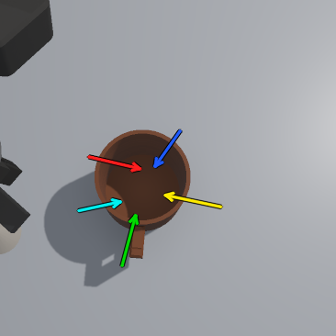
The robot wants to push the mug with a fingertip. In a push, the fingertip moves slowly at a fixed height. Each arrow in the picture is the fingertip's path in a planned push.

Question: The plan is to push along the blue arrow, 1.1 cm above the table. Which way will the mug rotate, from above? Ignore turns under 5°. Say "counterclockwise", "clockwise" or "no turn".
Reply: no turn
